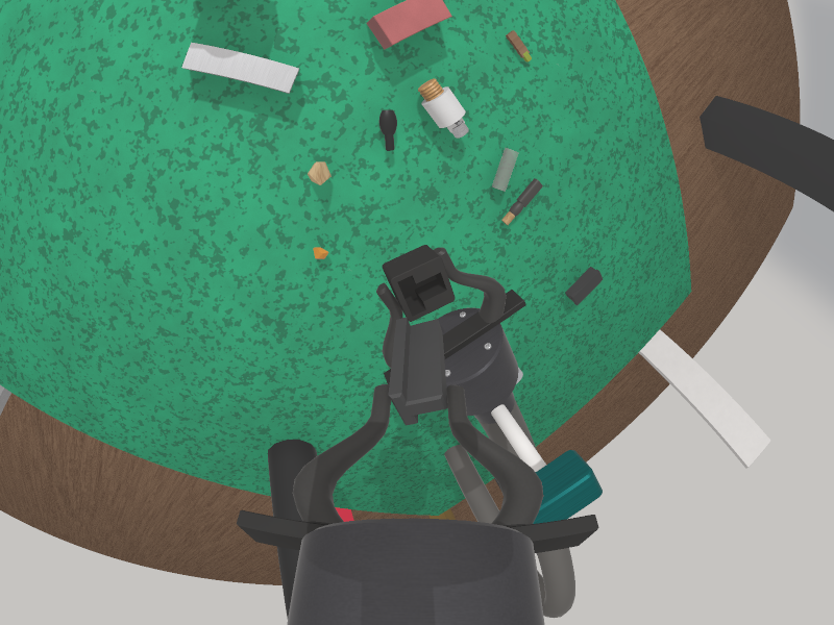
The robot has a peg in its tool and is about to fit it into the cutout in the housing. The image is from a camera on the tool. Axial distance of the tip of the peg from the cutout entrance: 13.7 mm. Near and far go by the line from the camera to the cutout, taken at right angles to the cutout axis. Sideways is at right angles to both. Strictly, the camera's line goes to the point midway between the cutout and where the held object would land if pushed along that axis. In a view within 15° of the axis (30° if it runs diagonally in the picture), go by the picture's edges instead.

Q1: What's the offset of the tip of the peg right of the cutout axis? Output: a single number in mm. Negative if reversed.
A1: -13.9
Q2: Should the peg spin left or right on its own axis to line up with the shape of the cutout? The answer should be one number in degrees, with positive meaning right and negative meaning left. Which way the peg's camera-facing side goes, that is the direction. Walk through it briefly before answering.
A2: Across its tip, its midline runs from [404, 333] to [438, 324]
Matched to the cutout, that would run from [405, 333] to [437, 324]
So it's rolled about 2° right
Answer: -2
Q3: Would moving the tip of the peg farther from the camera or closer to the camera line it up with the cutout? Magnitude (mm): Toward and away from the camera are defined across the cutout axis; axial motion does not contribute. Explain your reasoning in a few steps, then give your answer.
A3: Tip at [421, 328], cutout at [424, 290]
Gap along the axis ≈ 13.7 mm
Pushed straight in, it lands at [414, 317]
Its miss has a component of 16.2 px farther from the camera
Scale that way ≈ 1.44 px/mm
Offset = 16.2 / 1.44 = 11.2 mm
Answer: closer, 11.2 mm
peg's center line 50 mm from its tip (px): [420, 395]
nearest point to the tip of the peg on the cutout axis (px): [432, 301]
